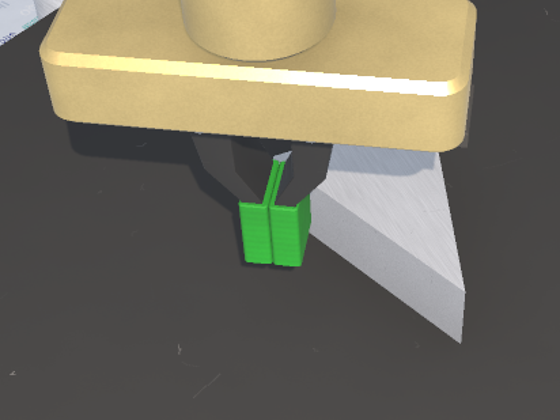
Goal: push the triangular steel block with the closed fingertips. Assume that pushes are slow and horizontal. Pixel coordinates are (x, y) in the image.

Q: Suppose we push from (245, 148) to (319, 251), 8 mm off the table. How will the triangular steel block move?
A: It slides, and turns counterclockwise by about 50° (seen from above).
